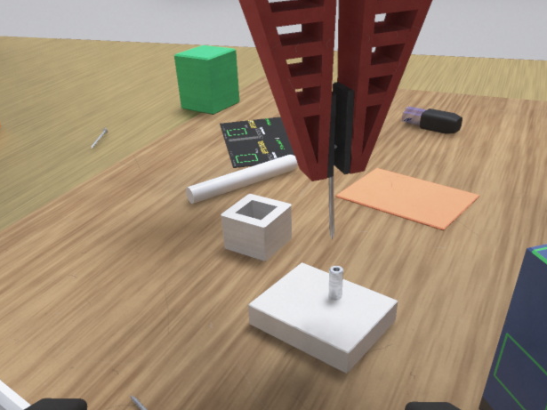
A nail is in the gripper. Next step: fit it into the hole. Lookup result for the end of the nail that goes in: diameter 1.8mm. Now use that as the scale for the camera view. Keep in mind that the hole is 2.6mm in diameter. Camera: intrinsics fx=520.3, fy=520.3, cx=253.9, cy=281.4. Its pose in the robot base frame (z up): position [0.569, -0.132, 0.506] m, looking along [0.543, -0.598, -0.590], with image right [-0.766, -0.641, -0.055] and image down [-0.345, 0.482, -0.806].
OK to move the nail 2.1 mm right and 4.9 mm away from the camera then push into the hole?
No. Swing the nail's tail end 3 deg right and 2 deg away from the camera, pivoting on its tip. Then make that move, and push it straight in.
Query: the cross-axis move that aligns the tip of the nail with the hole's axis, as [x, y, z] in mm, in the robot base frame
[0.8, -5.2, 0.0]
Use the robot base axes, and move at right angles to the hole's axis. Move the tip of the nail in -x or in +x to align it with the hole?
+x
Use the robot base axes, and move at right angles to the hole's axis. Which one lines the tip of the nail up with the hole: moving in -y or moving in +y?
-y
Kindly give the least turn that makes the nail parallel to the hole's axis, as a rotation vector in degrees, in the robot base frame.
[3, -1, 0]
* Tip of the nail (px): [332, 239]
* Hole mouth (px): [336, 269]
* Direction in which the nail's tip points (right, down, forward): [0.10, 0.78, 0.61]
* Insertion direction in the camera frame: [0.06, 0.81, 0.59]
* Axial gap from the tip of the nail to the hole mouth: 16.4 mm
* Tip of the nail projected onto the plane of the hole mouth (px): [330, 276]
